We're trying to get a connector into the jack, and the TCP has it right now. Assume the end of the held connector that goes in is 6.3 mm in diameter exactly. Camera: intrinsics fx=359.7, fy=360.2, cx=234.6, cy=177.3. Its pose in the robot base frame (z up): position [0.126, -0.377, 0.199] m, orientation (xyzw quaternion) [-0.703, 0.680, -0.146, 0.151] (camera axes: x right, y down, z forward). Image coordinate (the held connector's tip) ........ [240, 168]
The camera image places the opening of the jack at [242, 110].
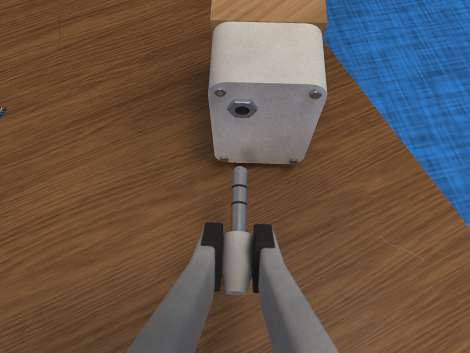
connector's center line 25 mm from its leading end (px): [238, 223]
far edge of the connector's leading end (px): [240, 171]
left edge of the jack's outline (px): [234, 110]
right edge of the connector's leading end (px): [245, 168]
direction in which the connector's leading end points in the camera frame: [0.03, -0.89, 0.46]
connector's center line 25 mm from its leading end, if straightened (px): [238, 224]
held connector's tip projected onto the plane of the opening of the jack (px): [241, 115]
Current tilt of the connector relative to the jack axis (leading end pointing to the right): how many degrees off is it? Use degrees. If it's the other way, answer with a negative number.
0.0
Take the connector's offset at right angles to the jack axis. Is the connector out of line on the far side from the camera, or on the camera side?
On the far side from the camera, 4.0 mm.
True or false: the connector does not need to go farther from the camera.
True
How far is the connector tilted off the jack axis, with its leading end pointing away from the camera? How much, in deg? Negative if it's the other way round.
3.1
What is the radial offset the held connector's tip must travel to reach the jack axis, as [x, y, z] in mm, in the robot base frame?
[0.0, -0.2, 4.0]
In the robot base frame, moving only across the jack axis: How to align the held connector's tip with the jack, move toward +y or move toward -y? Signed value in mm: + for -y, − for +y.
0.2
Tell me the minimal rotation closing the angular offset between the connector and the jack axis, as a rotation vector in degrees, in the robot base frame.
[0, -3, 0]
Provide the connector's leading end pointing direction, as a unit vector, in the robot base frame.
[1.00, 0.00, -0.05]
